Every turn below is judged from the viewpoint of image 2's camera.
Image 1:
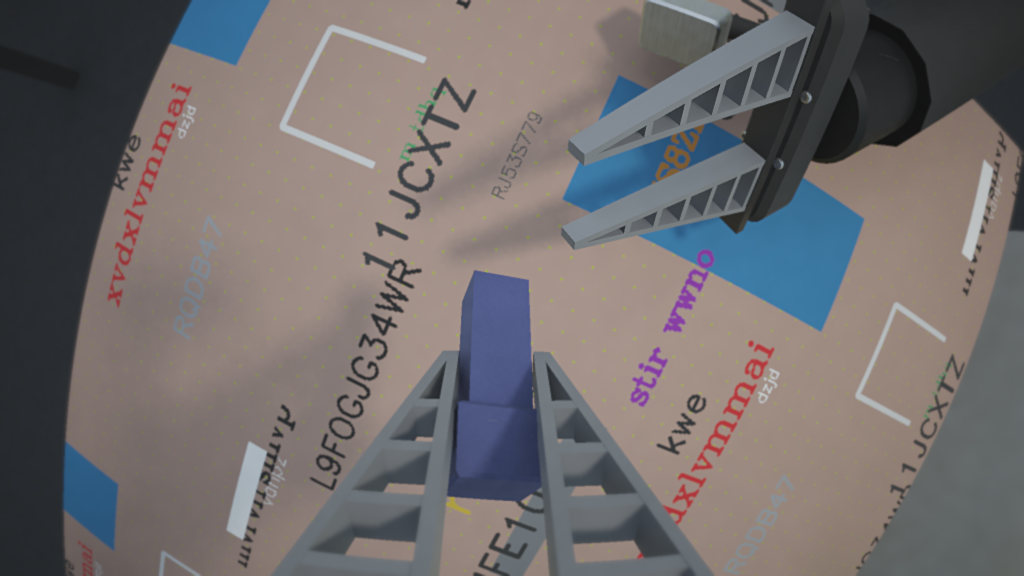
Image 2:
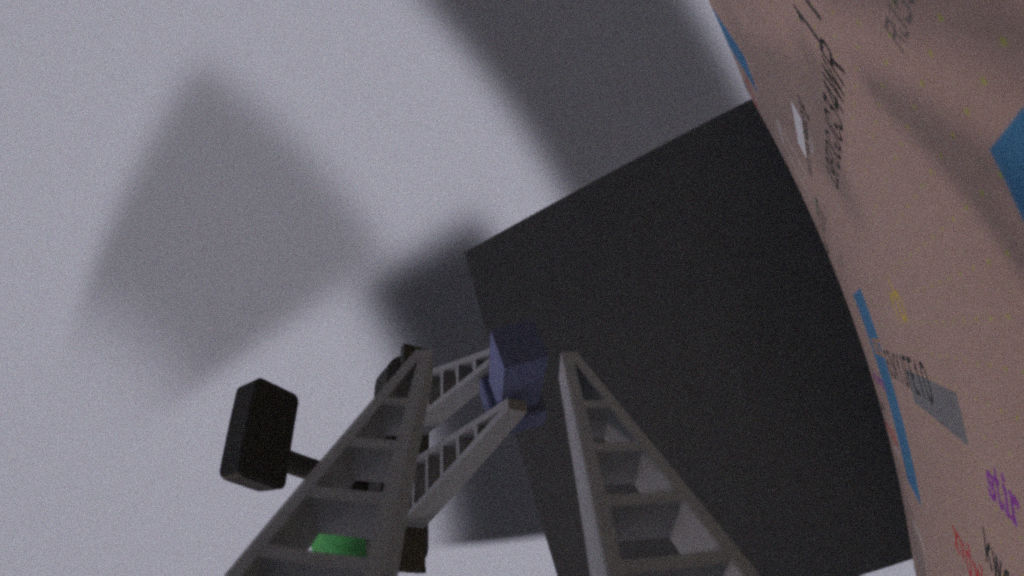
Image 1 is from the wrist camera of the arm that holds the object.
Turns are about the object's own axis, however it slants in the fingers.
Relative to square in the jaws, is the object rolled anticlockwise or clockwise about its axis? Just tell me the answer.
Anticlockwise
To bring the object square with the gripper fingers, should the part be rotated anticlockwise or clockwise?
Clockwise
